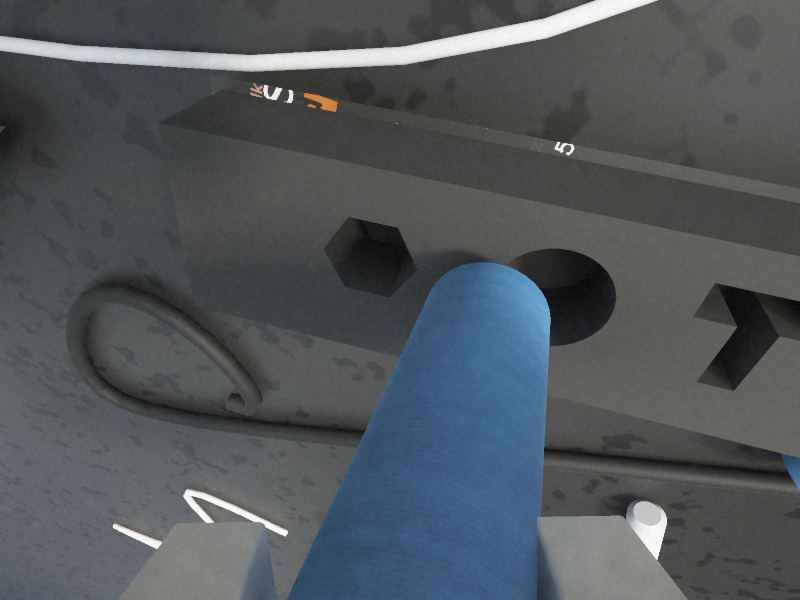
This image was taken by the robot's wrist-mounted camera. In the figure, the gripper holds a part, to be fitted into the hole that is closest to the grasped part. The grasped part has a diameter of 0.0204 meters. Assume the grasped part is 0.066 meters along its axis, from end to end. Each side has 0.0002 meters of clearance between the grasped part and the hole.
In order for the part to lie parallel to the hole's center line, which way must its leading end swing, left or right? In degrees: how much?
left, 3 degrees

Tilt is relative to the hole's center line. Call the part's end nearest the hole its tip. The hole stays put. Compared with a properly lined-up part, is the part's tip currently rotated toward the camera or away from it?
The tip is rotated 6° away from the camera.

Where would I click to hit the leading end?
(486,317)

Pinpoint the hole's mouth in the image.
(550,300)

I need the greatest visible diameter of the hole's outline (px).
127 px

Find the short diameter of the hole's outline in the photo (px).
97 px

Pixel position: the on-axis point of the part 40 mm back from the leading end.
(431,534)

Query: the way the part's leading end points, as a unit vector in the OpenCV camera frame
[0.28, -0.50, 0.82]

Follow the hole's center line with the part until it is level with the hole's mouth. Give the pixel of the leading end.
(489,293)

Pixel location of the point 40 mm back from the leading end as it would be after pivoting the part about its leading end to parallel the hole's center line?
(450,561)
